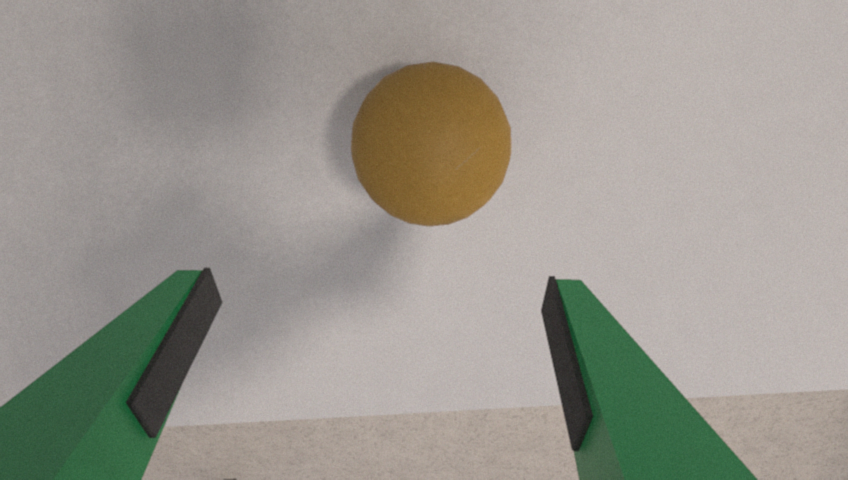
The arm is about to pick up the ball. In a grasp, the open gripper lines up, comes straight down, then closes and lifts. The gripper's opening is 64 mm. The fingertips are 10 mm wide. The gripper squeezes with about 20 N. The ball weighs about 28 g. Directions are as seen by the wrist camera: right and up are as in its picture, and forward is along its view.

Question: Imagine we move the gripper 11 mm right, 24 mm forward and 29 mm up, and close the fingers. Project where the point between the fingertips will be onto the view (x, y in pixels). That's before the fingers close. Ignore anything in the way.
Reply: (434, 159)

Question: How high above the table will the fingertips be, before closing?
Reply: 40 mm

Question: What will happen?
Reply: It slips out of the fingers as they lift.
